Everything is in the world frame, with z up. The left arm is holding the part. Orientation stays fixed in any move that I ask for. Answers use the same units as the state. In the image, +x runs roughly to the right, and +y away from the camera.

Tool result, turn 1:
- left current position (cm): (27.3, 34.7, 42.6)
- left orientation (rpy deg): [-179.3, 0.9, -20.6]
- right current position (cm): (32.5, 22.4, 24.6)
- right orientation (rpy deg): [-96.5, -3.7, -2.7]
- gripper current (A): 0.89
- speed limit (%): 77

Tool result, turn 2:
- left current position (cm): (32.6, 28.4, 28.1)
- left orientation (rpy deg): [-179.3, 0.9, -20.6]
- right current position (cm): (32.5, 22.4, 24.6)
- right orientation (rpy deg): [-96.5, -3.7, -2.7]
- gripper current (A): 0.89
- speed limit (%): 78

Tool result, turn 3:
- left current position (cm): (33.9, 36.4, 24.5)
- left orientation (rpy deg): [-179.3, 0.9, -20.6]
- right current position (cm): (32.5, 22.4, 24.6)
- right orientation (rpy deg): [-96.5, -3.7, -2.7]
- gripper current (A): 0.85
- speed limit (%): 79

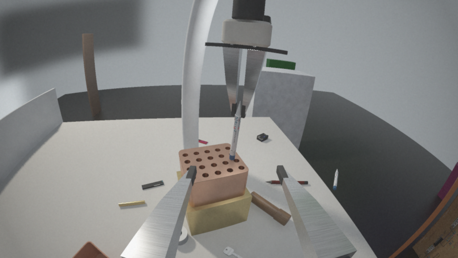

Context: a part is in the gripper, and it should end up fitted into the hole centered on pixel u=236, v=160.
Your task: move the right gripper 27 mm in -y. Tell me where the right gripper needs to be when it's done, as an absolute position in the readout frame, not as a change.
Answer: (32.5, 19.7, 24.6)
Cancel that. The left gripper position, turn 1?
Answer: (27.3, 34.7, 42.6)
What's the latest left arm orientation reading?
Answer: [-179.3, 0.9, -20.6]
